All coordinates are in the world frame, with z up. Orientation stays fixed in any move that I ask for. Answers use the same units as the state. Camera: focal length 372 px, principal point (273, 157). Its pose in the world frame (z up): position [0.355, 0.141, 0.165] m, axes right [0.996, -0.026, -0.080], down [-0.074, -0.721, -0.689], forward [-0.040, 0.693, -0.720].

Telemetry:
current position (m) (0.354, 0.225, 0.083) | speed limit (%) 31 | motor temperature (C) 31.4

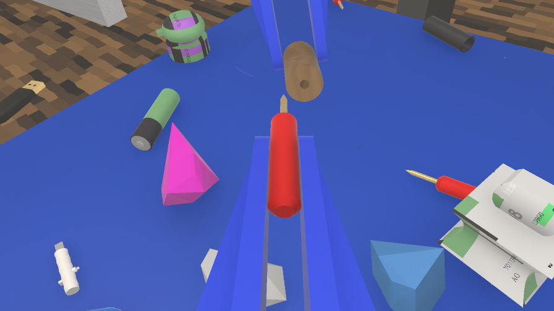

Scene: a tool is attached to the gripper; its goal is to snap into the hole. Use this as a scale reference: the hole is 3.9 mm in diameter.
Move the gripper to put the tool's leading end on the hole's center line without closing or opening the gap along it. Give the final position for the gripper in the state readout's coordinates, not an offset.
(0.363, 0.225, 0.081)
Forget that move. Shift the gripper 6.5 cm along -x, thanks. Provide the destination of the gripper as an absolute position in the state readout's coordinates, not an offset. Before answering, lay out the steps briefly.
Now at (0.354, 0.225, 0.083)
Move by (-0.065, 0.000, 0.000)
x: 0.354 - 0.065 = 0.289
y: 0.225 + 0.000 = 0.225
z: 0.083 + 0.000 = 0.083
So: (0.289, 0.225, 0.083)
